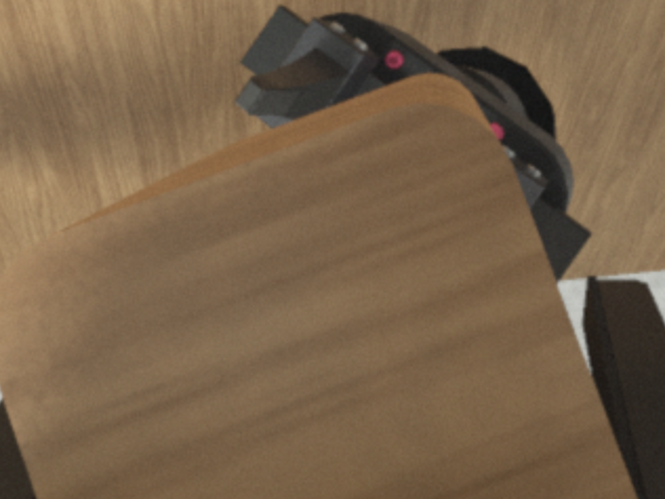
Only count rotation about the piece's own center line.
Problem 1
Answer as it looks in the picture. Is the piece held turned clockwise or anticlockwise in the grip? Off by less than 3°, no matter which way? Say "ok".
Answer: Anticlockwise
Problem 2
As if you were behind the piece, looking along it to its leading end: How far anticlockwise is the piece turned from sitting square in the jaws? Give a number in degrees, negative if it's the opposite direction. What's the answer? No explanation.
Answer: 19
